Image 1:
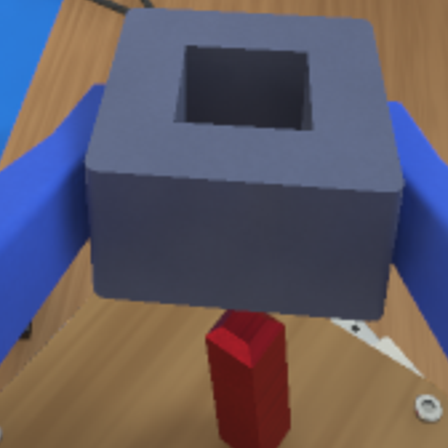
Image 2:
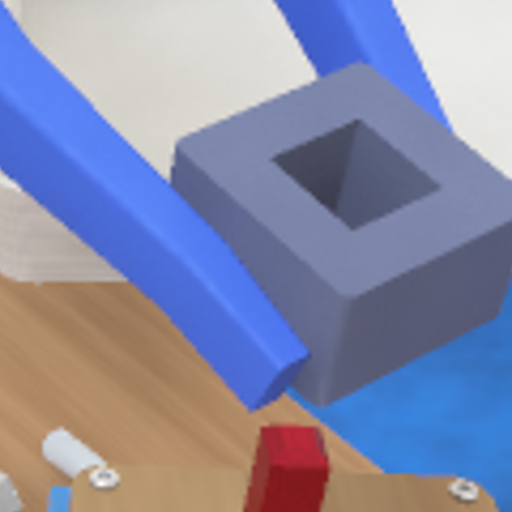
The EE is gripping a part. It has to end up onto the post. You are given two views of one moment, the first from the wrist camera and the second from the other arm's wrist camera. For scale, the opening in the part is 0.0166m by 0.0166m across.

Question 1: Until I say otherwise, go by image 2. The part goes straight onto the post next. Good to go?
No. Tilt the part's rear end 8° further from the camera, pivoting on its leading end. Turn it 34° clockwise, as seen from its rear end. Then guide it straight on.
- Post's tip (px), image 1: (244, 322)
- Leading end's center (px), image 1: (239, 205)
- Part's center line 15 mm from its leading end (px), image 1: (243, 119)
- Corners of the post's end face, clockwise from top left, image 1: (240, 302), (266, 319), (248, 344), (221, 326)
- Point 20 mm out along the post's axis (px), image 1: (235, 240)
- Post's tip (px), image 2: (298, 436)
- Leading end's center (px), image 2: (326, 284)
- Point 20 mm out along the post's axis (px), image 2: (322, 327)
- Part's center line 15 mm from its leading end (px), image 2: (347, 204)
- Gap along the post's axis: 27.7 mm
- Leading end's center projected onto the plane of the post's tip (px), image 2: (292, 438)
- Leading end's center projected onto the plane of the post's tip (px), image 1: (250, 323)
